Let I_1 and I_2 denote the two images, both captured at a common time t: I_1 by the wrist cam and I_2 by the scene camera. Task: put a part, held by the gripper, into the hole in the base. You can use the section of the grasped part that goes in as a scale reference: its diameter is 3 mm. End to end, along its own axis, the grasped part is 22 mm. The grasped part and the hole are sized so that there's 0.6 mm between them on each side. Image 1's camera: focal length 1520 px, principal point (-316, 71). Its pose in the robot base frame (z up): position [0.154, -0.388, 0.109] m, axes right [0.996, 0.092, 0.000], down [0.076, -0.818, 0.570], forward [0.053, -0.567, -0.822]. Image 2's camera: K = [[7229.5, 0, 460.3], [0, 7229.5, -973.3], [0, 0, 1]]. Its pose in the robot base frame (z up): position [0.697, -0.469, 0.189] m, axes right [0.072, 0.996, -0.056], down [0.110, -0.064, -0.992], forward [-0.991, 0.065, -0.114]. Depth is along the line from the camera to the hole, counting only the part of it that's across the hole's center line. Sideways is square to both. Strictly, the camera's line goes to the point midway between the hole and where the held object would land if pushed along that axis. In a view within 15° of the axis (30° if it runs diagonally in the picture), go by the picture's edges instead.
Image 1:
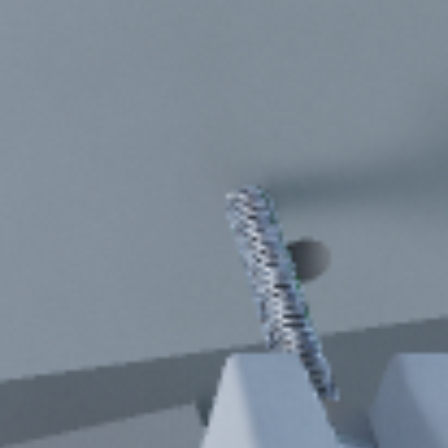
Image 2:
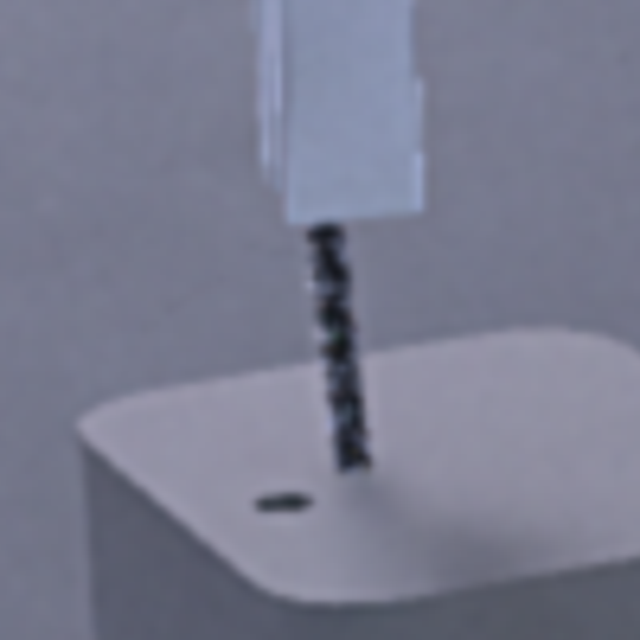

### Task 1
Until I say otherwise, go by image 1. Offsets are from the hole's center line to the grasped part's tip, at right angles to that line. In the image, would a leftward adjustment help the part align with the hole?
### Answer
No
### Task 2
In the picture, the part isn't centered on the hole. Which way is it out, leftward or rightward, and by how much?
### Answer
Leftward, 1.4 mm
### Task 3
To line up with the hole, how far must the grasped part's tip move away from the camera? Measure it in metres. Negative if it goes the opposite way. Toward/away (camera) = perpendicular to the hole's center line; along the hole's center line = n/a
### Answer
0.0075
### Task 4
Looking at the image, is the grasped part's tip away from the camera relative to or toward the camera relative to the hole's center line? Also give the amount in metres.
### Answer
toward, 0.0075 m
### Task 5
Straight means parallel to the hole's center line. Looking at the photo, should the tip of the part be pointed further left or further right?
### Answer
It should be pointed further left.
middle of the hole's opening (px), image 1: (300, 262)
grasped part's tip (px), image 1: (247, 201)
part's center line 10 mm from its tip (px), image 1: (282, 308)
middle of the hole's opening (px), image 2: (283, 503)
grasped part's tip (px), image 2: (354, 469)
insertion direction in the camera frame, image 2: [0.06, 0.99, 0.11]
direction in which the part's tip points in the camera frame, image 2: [0.12, 0.99, 0.05]
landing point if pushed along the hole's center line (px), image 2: (354, 473)
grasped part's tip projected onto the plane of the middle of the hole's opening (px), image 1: (246, 198)
